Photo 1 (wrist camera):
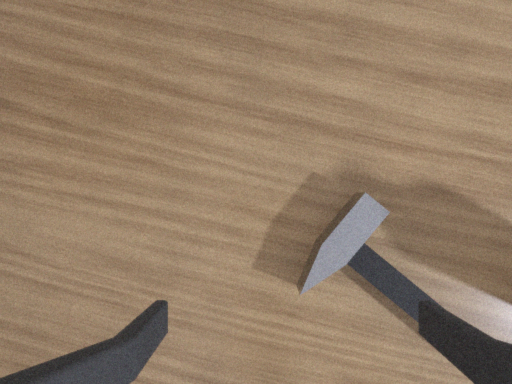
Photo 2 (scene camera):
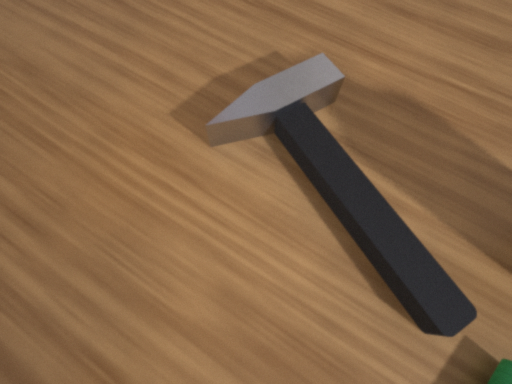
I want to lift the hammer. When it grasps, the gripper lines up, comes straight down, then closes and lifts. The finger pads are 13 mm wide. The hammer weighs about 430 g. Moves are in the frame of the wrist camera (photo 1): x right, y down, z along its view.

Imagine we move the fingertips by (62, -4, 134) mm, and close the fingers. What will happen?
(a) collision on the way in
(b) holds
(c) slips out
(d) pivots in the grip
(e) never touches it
b

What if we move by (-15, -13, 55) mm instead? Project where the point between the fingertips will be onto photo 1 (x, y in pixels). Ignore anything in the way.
(253, 252)

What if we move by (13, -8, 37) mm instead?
(308, 269)

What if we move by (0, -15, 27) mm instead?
(284, 260)
